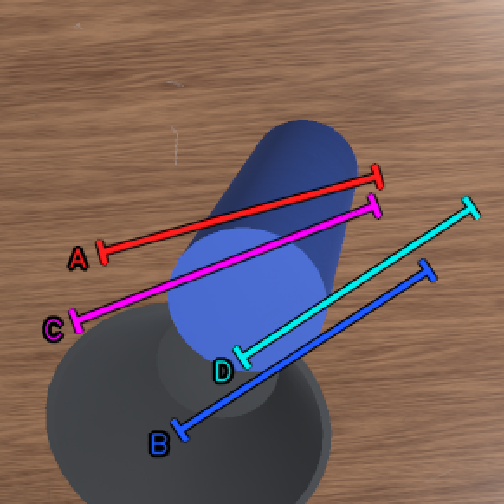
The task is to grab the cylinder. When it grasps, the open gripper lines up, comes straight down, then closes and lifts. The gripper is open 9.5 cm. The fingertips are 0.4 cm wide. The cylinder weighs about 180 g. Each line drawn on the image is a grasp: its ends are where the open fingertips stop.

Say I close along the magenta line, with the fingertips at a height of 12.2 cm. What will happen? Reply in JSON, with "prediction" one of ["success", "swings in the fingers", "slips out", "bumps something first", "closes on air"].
{"prediction": "closes on air"}
